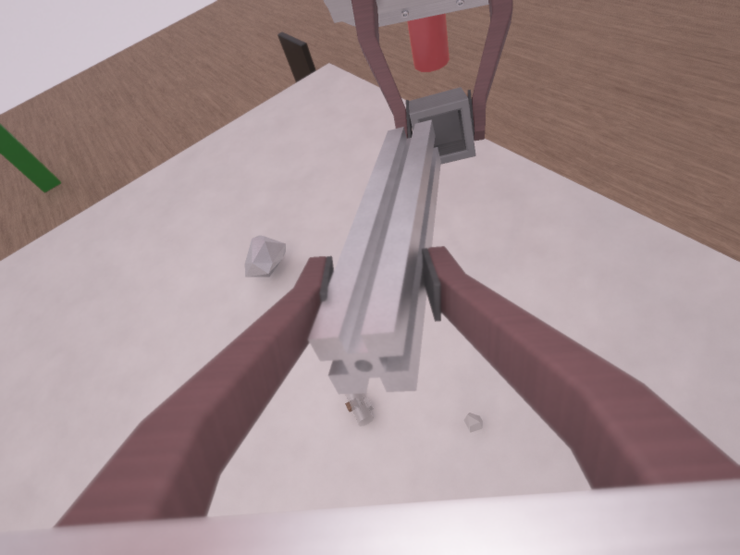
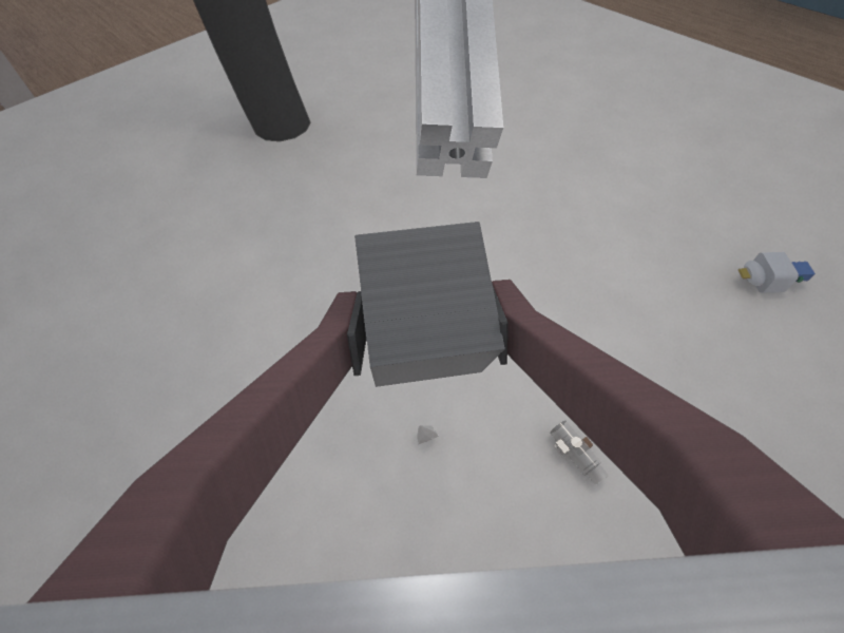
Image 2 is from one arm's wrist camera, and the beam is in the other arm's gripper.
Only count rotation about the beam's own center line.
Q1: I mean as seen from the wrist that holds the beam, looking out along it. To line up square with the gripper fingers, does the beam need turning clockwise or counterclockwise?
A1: Clockwise
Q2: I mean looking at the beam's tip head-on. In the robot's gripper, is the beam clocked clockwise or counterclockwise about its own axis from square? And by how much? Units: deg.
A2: Clockwise, 13°
